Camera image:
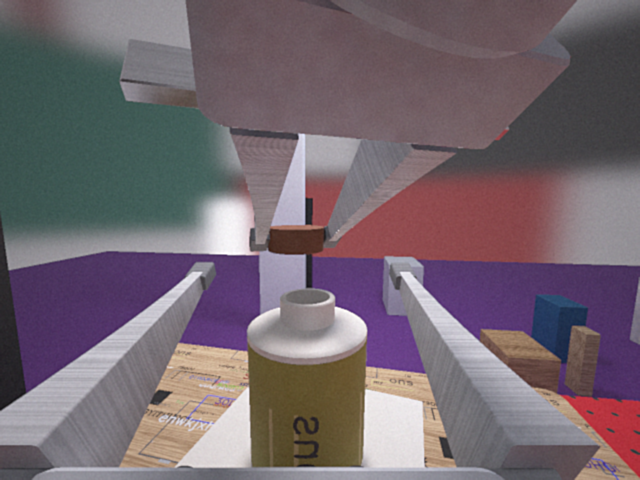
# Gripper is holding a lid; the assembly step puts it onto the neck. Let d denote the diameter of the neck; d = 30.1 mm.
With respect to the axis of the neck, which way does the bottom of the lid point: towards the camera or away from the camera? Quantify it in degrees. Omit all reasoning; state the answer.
0°

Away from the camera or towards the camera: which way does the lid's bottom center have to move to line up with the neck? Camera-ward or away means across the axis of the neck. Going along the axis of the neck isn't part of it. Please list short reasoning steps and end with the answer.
Bottom at [295, 250], neck at [307, 296]
Gap along the axis ≈ 21.9 mm
Pushed straight on, it lands at [296, 284]
Its miss has a component of 12.0 px away from the camera
Scale that way ≈ 0.53 px/mm
Offset = 12.0 / 0.53 = 22.6 mm
=> Towards

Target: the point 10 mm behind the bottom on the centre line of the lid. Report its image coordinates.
[295, 233]

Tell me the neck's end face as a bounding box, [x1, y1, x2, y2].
[281, 288, 333, 306]

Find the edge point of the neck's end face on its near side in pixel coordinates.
[308, 306]

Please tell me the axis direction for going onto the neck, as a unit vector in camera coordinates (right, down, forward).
[-0.01, 0.99, 0.13]

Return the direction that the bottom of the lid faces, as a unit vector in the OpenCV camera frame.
[-0.01, 0.99, 0.13]
